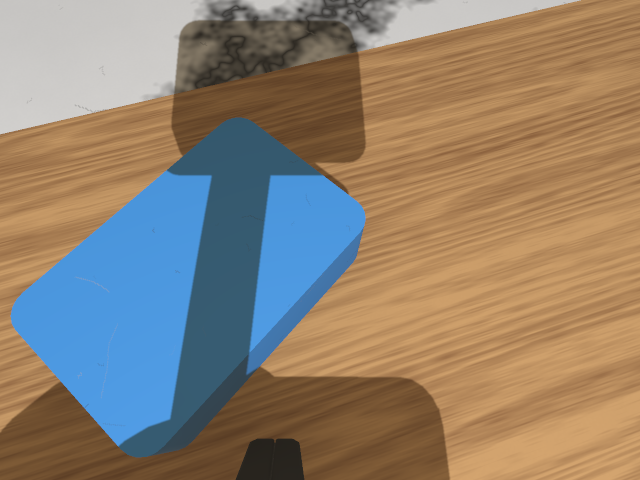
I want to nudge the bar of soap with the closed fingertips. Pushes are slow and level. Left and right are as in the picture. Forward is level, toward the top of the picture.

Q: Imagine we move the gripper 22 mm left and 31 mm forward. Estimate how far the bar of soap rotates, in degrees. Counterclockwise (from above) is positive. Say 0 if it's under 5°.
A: -15

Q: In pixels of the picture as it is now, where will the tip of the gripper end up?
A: (198, 320)

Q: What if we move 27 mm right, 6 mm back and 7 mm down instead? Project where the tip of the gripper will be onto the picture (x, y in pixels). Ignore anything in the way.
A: (380, 469)
